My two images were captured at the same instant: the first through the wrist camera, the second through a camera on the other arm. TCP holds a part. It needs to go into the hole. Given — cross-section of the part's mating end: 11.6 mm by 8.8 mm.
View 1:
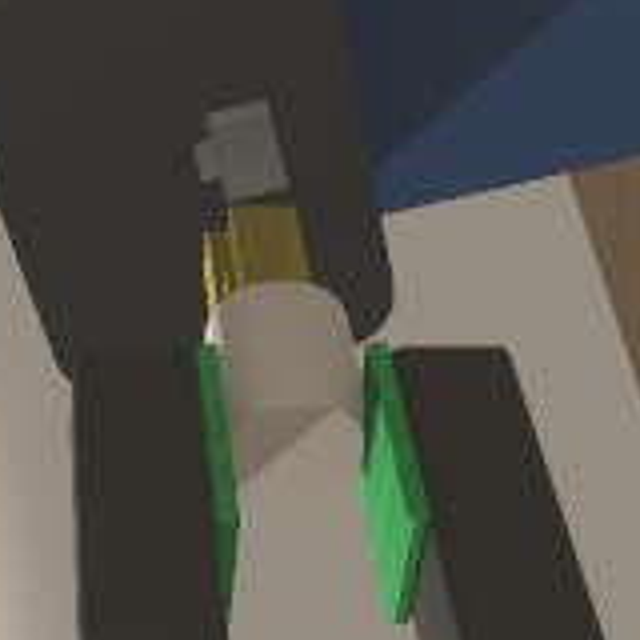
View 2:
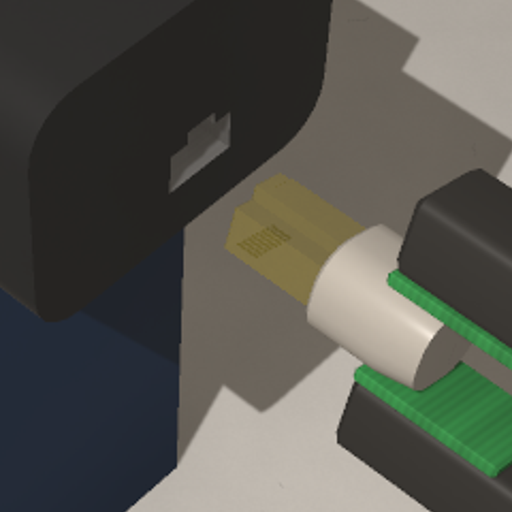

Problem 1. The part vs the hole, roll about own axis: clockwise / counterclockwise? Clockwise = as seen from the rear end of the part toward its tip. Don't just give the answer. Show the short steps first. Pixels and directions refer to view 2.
Across its tip, its midline runs from (249, 238) to (265, 185)
Matched to the hole, that would run from (255, 234) to (259, 189)
So it's rolled about 16° clockwise
Answer: Clockwise

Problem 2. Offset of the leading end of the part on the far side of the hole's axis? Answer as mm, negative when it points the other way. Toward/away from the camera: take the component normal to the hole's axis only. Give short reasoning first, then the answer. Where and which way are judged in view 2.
View 2: tip at (257, 212), hole at (200, 152)
View 1: tip at (258, 249), hole at (246, 151)
Let g be the gap along the axis, d the offset away from view 2's camera, and s the offset downward in view 2
s ≈ 2.2 mm
In view 2 it looks 10.5 mm out along the axis: 0.89 g + 0.45 d = 10.5
In view 1 it looks 10.2 mm out along the axis: 0.57 g - 0.52 d + 0.64 s = 10.2
Solving: g = 13.1 mm, d = -2.6 mm
Answer: -2.6

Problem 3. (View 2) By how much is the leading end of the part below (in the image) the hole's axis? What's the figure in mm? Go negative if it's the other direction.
2.2
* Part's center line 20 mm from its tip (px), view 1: (280, 375)
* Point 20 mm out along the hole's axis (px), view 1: (266, 263)
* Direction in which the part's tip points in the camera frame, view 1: [-0.01, -0.65, 0.76]
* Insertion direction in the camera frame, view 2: [-0.73, -0.57, 0.38]
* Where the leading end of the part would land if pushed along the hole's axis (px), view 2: (183, 161)
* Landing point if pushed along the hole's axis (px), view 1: (245, 177)
